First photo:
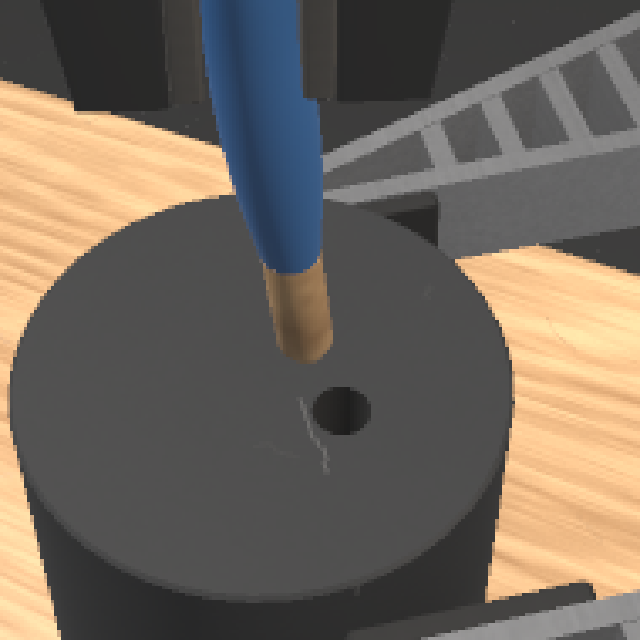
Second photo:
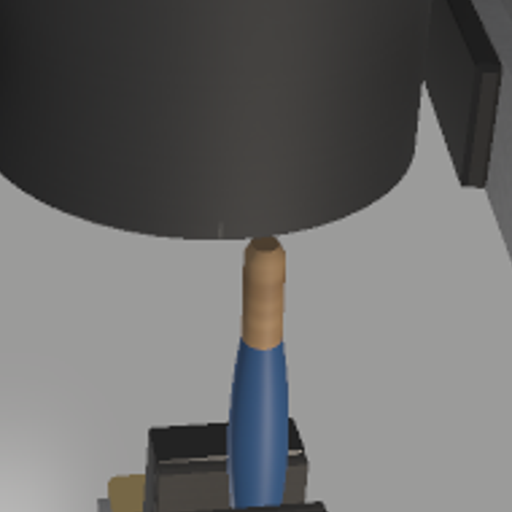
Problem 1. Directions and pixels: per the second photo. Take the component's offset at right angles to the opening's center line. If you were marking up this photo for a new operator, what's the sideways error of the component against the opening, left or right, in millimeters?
Right, 2 mm
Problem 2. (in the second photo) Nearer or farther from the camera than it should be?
farther
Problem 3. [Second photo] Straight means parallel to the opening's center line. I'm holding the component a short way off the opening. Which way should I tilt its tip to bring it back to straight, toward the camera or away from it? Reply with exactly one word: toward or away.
away
